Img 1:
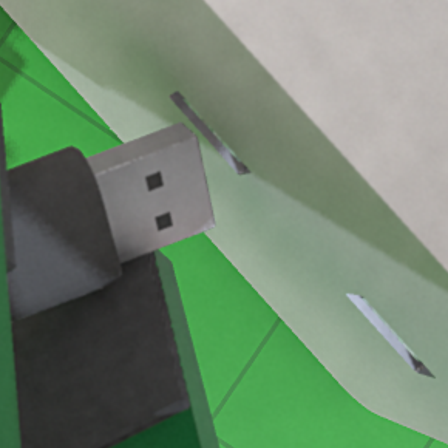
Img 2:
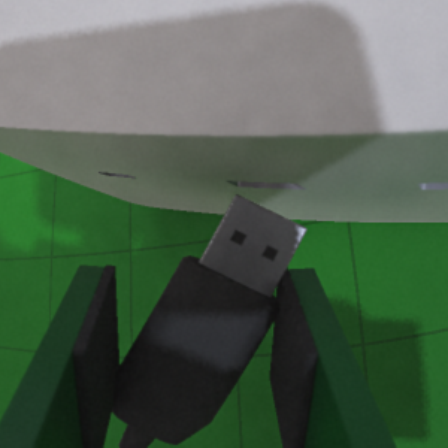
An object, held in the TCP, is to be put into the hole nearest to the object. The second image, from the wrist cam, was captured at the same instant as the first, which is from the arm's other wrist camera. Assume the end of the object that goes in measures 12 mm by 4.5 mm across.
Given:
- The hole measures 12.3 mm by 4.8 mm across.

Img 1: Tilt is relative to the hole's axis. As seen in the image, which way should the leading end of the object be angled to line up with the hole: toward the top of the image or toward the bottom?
top

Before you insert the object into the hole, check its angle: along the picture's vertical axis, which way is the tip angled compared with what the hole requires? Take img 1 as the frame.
Down

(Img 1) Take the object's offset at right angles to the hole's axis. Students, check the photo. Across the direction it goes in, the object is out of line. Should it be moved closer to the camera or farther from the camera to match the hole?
Farther

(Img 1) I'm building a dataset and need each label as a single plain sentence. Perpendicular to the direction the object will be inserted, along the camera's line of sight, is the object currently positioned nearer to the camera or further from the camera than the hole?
It is positioned nearer to the camera.

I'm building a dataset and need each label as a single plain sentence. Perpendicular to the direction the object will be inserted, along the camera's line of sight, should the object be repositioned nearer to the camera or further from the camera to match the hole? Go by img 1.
It should be repositioned further from the camera.

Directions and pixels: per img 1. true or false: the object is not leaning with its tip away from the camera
false

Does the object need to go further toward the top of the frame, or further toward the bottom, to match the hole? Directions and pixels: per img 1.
Further toward the top

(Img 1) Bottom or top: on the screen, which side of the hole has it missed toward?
bottom

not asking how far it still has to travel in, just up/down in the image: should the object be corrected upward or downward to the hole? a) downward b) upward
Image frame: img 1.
b
